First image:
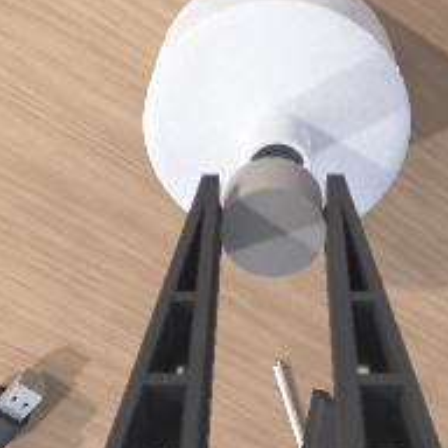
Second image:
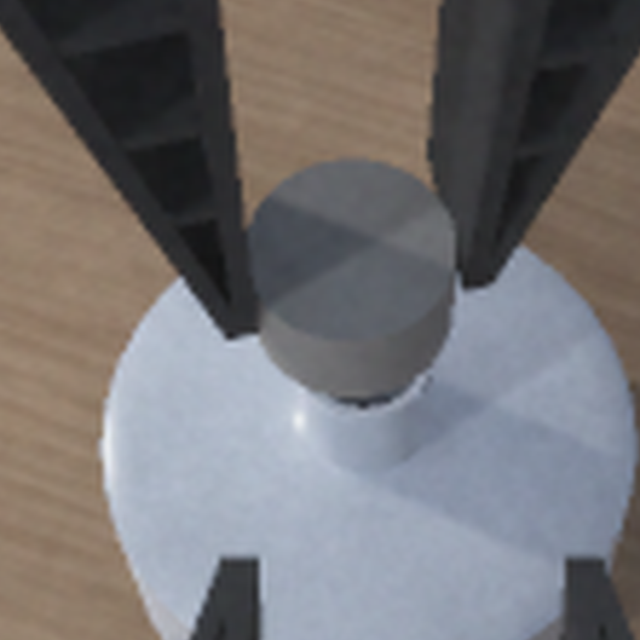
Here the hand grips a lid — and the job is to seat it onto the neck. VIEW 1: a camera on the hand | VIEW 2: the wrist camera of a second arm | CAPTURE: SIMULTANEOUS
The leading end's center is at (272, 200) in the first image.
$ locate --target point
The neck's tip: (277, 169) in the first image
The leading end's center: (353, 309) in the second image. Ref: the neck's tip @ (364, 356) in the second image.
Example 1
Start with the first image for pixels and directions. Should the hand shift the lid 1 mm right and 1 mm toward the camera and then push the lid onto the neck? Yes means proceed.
Yes. It's already straight, so go ahead.
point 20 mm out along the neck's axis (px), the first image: (278, 223)
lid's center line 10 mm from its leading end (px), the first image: (273, 230)
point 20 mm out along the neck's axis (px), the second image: (359, 251)
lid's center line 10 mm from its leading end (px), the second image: (350, 254)
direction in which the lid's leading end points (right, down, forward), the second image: [0.00, 0.31, 0.95]
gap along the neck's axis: 11 mm
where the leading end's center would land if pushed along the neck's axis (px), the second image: (356, 365)
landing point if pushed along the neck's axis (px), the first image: (272, 172)
